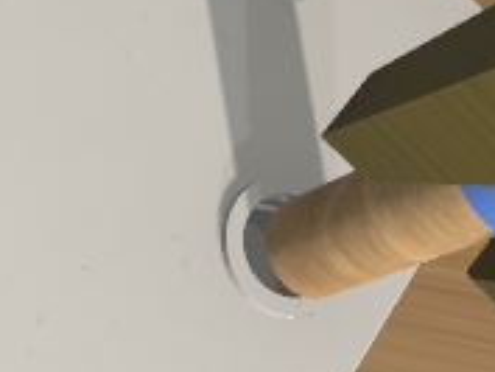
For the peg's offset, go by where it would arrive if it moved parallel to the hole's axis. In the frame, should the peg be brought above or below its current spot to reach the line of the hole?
Above
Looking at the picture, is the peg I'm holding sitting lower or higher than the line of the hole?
lower
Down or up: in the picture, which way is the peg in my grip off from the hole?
down
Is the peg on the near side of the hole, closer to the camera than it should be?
No
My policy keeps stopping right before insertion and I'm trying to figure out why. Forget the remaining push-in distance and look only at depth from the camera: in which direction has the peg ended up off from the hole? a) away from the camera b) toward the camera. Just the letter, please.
a
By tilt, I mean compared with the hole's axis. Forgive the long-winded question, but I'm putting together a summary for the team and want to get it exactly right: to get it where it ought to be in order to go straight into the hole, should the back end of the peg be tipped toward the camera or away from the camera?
Toward
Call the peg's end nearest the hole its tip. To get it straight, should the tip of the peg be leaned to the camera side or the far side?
Lean it 5° to the far side.
